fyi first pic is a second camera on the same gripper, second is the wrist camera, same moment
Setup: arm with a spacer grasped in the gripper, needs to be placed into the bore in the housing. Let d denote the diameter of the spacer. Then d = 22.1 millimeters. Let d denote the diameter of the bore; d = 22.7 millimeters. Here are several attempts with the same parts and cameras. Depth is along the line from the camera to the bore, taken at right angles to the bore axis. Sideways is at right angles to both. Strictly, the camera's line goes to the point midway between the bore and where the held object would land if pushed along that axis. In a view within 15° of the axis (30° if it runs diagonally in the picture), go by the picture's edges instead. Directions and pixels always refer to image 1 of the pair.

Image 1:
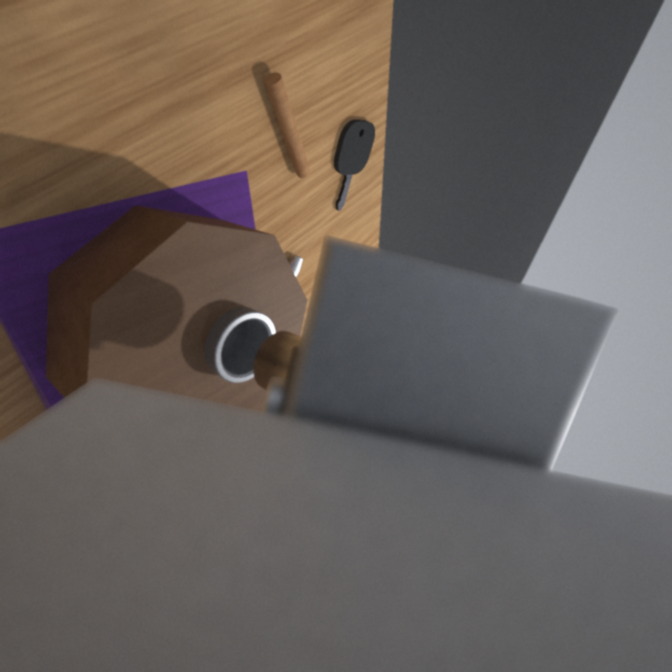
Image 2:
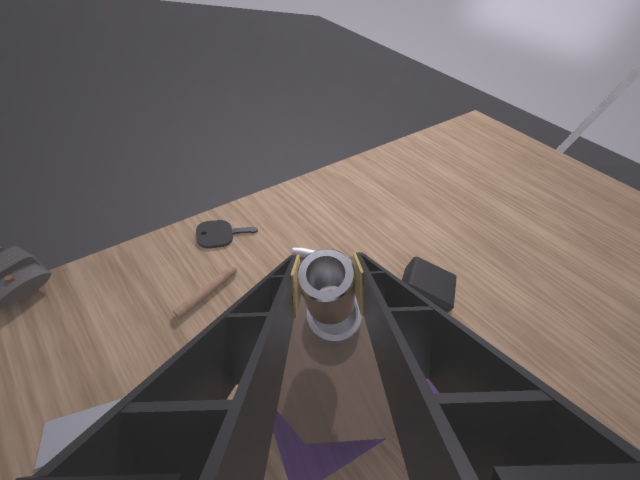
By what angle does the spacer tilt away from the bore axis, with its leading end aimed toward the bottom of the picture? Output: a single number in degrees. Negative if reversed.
3

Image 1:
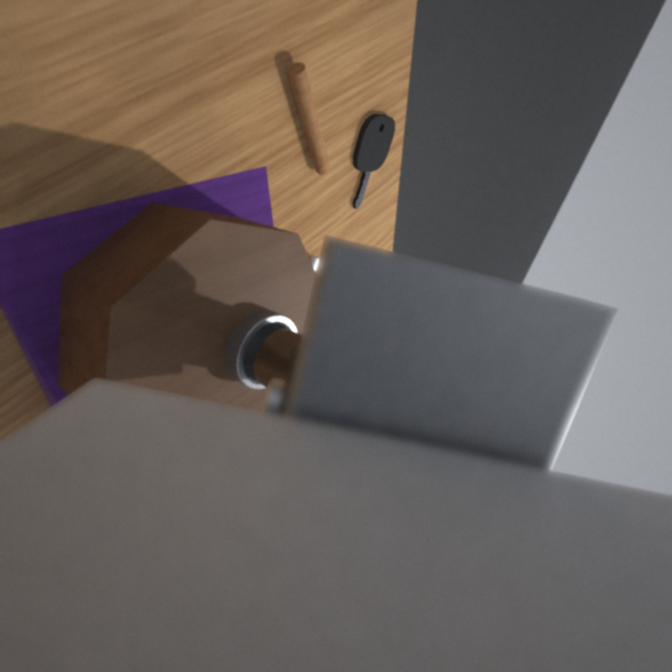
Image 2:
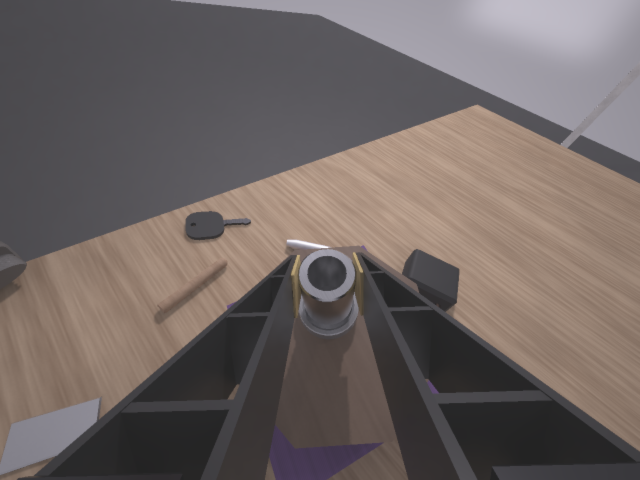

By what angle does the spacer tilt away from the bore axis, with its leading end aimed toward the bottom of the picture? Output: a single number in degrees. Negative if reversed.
0

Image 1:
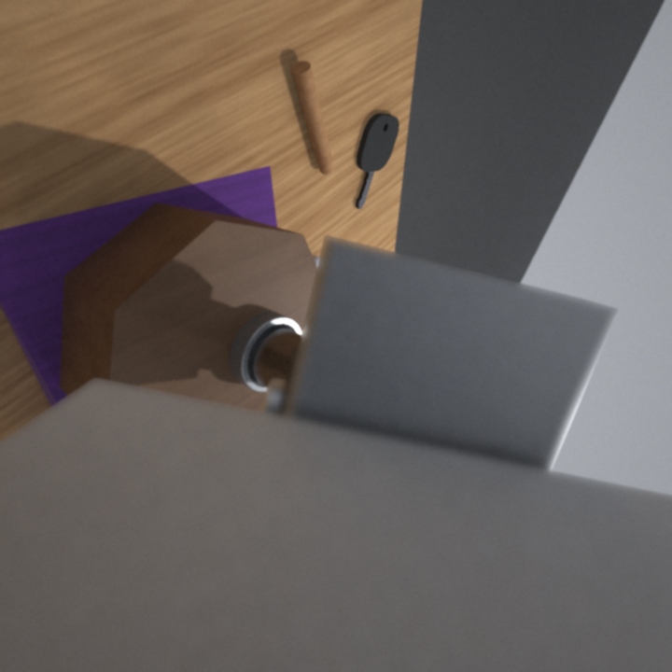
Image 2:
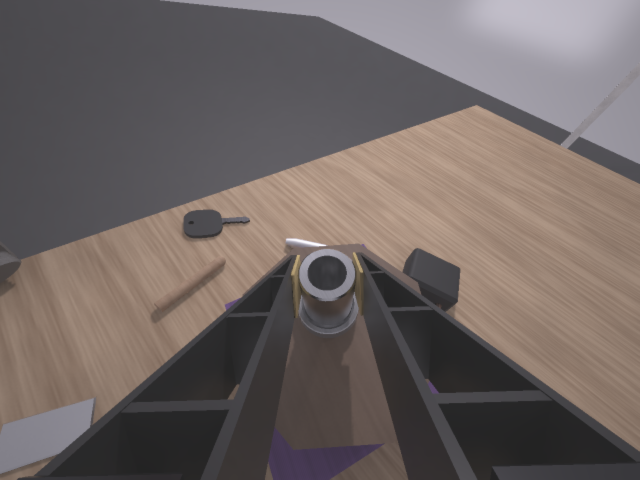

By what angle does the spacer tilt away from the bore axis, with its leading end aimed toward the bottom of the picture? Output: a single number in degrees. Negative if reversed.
0

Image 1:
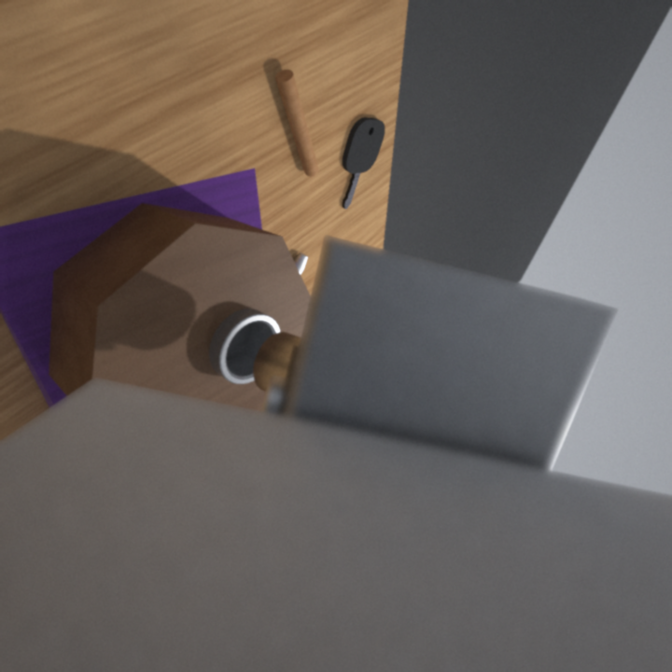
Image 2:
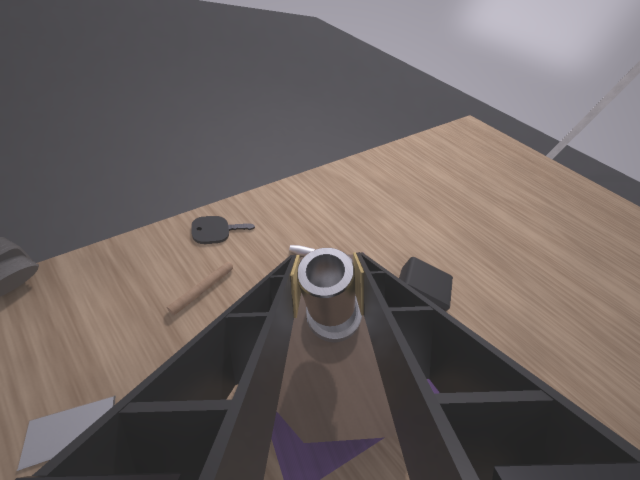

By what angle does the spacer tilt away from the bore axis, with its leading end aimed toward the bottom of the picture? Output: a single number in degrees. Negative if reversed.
7
